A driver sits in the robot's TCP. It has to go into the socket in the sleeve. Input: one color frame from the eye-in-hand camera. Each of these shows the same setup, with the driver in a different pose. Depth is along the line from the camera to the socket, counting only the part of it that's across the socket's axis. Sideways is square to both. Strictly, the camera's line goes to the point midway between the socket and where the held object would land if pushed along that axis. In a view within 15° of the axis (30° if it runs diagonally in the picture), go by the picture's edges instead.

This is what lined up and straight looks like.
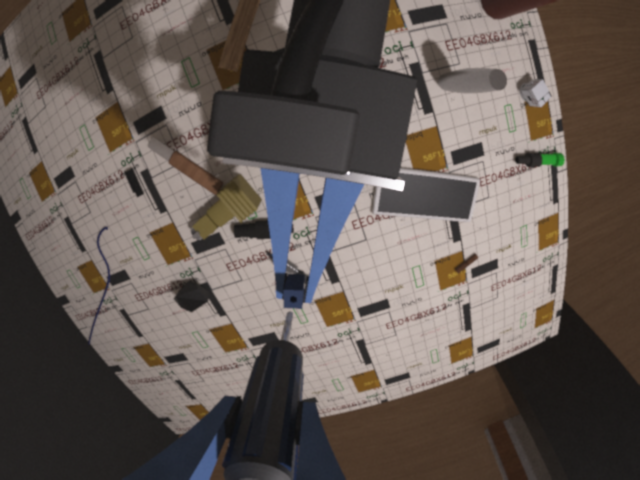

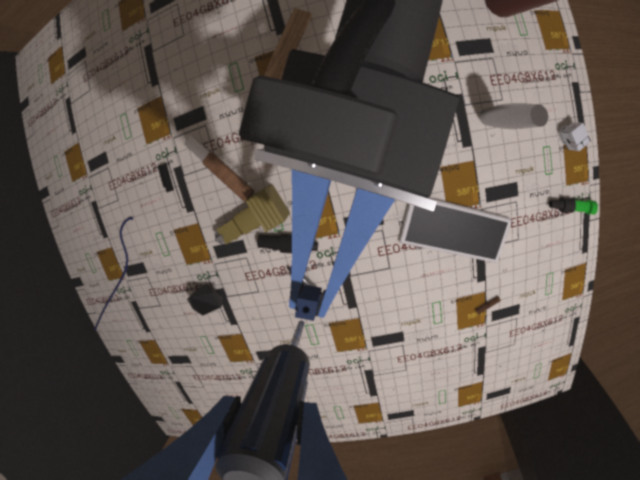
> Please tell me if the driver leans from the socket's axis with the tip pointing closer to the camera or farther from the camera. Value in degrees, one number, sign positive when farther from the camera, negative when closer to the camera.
-1
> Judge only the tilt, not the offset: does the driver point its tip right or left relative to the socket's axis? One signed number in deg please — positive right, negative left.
-2
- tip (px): [301, 323]
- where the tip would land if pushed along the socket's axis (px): [304, 316]

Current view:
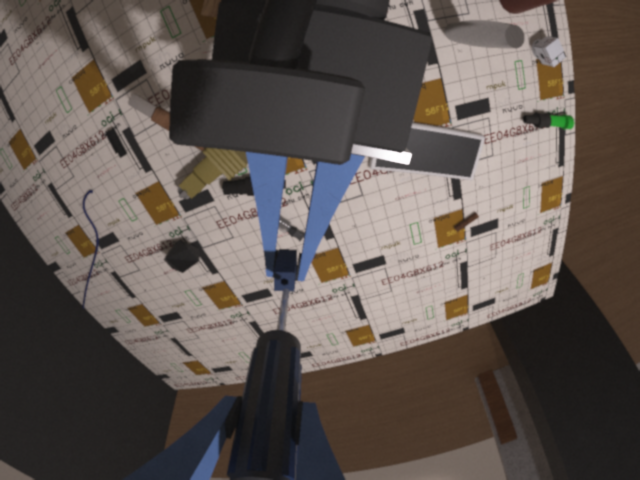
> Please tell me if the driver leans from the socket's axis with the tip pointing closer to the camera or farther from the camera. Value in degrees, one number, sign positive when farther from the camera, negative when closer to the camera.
0
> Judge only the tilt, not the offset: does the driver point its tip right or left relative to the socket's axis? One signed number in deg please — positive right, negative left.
0
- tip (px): [286, 291]
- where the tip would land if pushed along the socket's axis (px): [287, 282]

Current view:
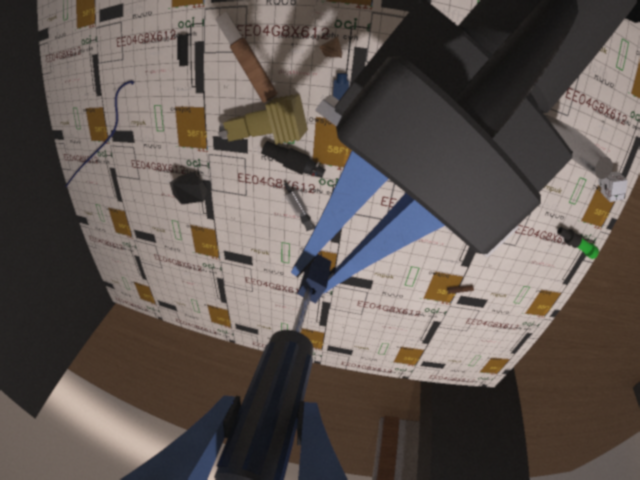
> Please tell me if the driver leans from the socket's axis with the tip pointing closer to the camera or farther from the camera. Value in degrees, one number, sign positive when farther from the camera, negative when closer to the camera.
0
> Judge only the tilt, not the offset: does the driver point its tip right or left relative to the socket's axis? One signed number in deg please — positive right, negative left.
2
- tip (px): [309, 290]
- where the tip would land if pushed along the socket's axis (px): [309, 290]

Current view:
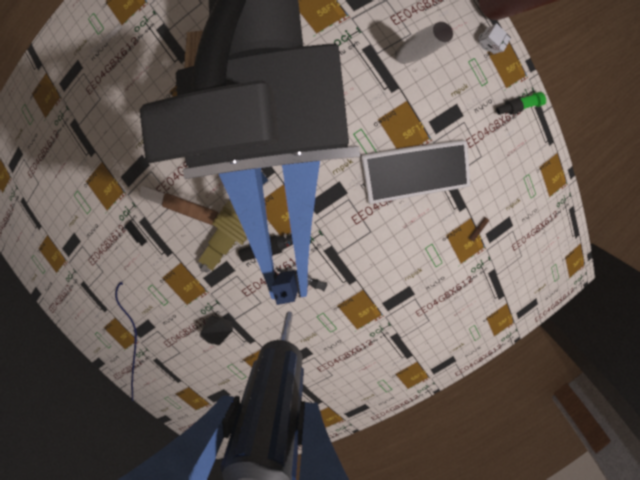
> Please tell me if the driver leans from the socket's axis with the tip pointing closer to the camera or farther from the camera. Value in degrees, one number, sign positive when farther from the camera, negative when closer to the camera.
-2
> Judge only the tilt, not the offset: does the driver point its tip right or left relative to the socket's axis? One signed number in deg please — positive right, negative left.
-3
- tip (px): [289, 313]
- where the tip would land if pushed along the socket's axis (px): [292, 303]
